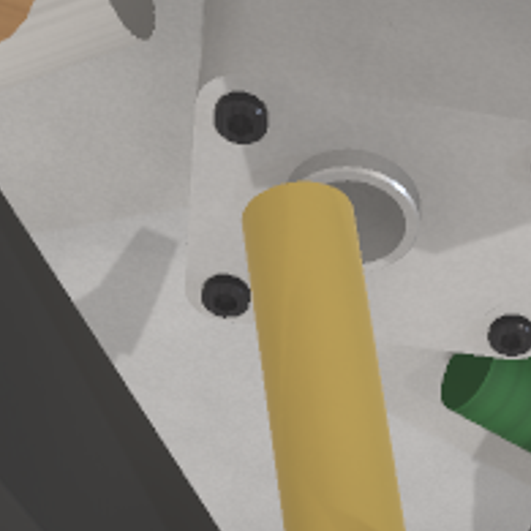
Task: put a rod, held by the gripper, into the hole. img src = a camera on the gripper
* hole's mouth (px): (350, 223)
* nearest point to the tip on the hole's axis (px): (347, 278)
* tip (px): (297, 218)
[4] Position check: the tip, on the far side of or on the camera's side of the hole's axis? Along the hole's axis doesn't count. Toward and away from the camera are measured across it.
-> camera's side
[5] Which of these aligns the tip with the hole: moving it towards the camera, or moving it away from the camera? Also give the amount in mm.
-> away, 8.9 mm
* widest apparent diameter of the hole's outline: 110 px
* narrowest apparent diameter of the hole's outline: 83 px
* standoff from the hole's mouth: 9.5 mm
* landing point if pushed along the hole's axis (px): (302, 162)
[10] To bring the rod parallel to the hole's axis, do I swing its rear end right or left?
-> left
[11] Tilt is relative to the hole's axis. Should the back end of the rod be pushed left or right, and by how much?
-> Left, 10.6°
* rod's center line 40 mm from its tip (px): (343, 519)
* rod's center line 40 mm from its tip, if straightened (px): (277, 485)
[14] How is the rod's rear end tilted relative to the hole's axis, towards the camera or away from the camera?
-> away
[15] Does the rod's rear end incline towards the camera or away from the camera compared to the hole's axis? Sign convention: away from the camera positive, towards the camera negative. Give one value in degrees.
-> +9.5
